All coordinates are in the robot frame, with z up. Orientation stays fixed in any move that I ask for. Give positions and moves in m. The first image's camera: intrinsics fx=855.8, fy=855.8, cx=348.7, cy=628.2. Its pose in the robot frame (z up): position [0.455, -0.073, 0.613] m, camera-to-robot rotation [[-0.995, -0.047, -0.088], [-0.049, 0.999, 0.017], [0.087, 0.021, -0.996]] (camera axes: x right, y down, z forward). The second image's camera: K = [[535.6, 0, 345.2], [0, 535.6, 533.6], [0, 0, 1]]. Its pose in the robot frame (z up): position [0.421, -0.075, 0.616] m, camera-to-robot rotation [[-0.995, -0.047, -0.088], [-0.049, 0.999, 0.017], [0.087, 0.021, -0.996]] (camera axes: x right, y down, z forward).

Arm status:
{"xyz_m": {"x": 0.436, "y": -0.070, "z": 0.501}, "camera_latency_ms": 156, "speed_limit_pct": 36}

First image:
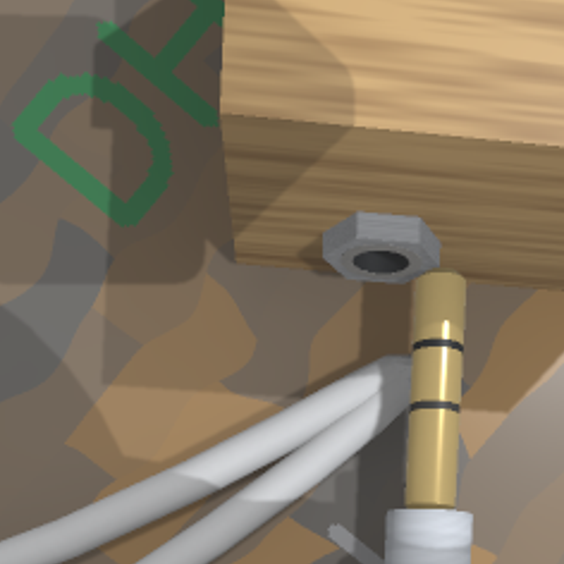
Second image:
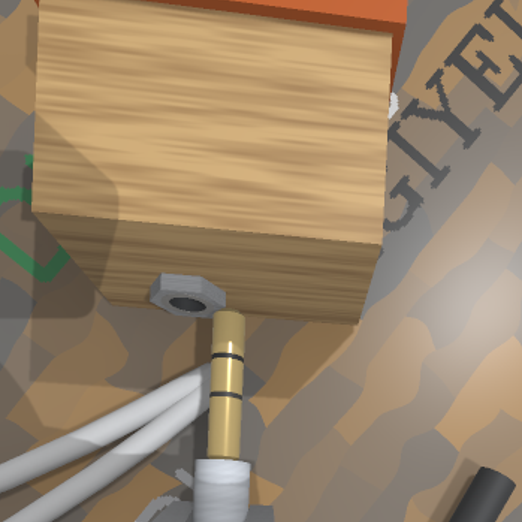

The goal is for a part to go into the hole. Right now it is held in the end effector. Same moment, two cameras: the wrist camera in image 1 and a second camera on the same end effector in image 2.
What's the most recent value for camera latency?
156 ms
